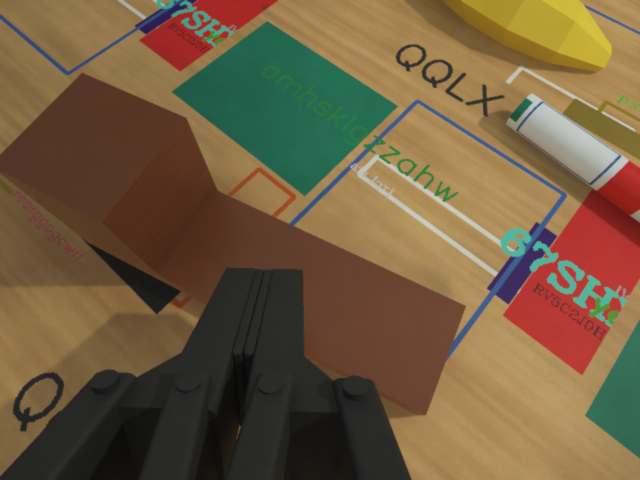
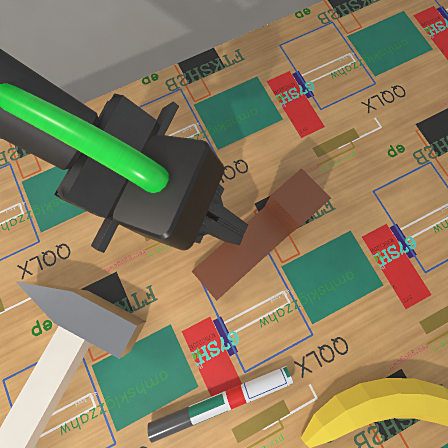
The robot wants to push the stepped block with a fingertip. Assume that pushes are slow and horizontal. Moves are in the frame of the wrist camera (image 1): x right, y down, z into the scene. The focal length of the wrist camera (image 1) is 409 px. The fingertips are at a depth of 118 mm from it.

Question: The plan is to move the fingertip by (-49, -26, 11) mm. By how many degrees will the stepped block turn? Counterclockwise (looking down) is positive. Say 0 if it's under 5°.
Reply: -11

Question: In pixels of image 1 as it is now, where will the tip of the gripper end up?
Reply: (115, 216)

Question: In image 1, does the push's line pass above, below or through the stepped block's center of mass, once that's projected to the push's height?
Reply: Below it
